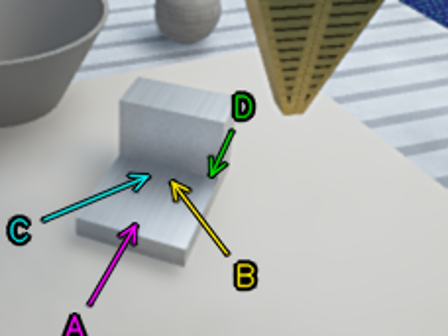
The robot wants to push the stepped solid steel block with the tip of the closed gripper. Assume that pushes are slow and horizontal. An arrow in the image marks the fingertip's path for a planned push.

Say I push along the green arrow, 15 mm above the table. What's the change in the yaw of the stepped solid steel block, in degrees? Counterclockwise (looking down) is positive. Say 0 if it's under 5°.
-42
